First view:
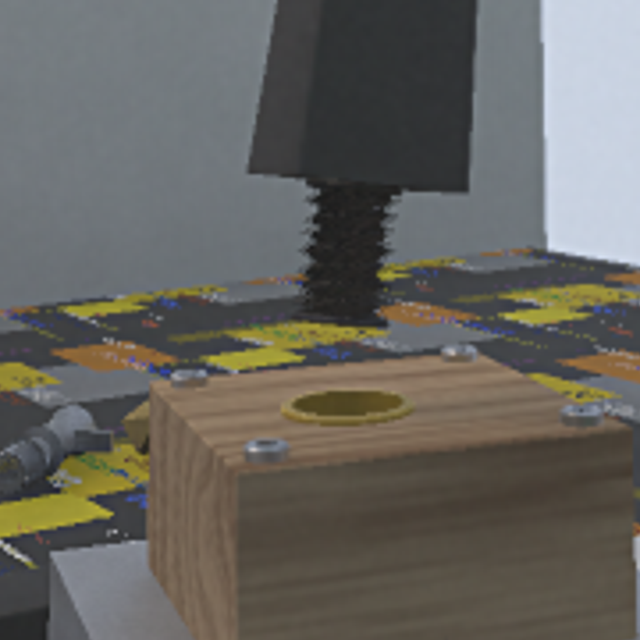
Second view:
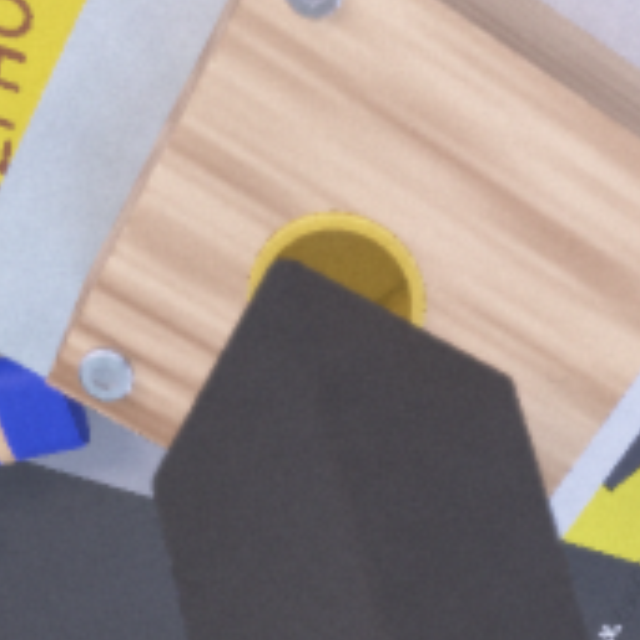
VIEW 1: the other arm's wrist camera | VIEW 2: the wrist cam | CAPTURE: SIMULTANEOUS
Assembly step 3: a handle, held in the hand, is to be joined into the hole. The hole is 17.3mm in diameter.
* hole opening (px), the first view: (348, 402)
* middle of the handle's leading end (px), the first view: (338, 323)
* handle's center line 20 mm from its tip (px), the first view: (353, 190)
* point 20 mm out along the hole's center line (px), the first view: (347, 269)
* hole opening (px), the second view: (336, 304)
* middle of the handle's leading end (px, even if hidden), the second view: (310, 349)
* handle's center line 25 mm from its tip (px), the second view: (338, 455)
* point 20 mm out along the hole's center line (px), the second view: (327, 378)
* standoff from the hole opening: 12.2 mm
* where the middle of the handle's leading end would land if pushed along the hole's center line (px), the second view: (316, 305)
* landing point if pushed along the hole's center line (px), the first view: (339, 405)
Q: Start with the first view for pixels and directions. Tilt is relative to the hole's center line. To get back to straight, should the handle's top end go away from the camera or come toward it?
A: Toward
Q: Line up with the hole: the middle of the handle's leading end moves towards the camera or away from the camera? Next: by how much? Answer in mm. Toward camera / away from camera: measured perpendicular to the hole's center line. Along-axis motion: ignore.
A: 1.9 mm away
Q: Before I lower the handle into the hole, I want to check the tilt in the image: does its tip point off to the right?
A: No
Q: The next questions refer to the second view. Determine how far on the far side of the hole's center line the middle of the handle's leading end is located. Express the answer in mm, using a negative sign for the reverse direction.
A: +0.6
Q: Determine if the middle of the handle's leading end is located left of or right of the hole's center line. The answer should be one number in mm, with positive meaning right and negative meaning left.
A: -2.2
